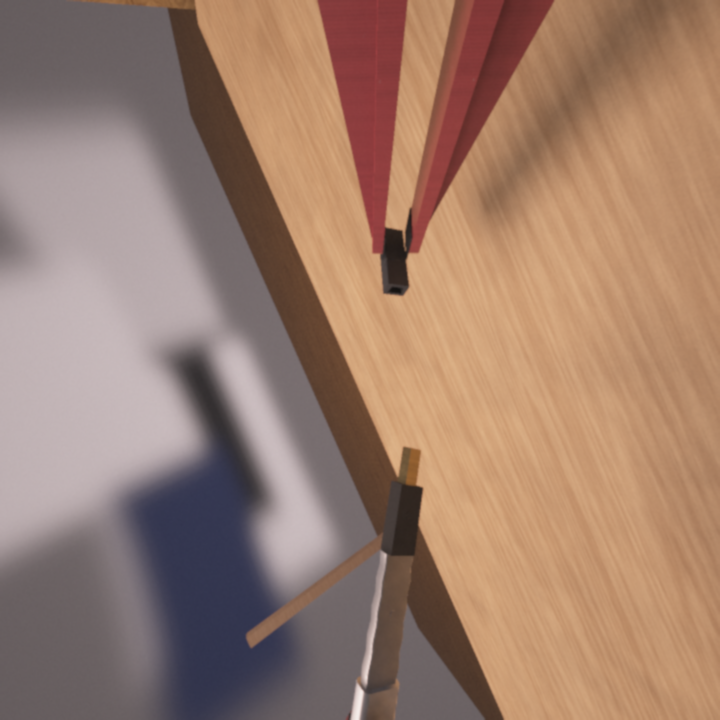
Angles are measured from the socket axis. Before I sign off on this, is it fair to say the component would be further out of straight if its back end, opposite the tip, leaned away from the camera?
Yes
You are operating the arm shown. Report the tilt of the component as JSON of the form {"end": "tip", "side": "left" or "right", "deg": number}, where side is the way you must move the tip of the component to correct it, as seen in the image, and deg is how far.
{"end": "tip", "side": "left", "deg": 14}
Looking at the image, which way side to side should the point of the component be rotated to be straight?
Left
